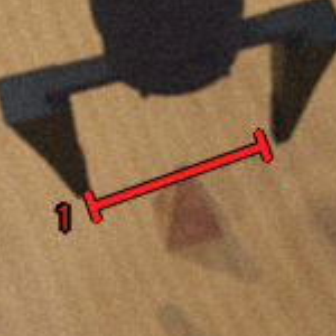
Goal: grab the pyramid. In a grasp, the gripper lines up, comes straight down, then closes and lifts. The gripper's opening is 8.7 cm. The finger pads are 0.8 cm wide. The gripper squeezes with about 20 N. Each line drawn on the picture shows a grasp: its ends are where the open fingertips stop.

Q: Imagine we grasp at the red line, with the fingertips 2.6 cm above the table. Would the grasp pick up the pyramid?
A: Yes
